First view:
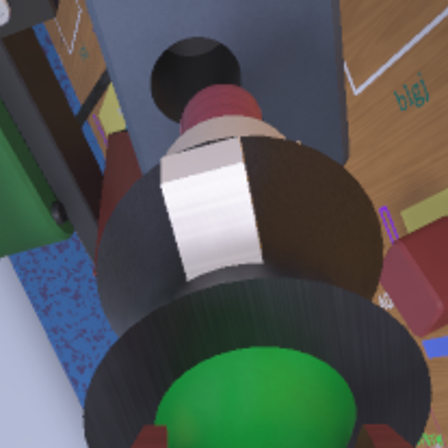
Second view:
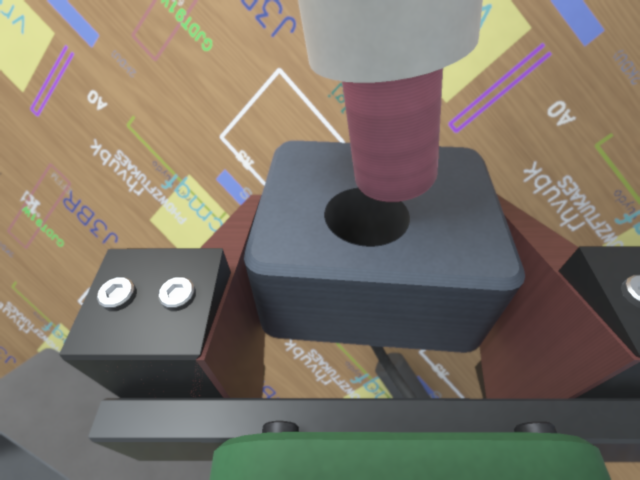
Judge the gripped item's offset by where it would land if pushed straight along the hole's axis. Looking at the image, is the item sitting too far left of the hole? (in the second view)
No
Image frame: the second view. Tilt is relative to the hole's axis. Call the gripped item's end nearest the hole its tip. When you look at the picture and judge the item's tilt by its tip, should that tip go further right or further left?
The tip should go further left.
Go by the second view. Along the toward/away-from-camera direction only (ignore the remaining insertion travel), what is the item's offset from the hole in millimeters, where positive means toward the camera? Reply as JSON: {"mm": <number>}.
{"mm": -4}
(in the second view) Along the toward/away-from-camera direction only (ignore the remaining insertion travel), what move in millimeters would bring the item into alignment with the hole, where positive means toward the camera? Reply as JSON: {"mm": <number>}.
{"mm": 4}
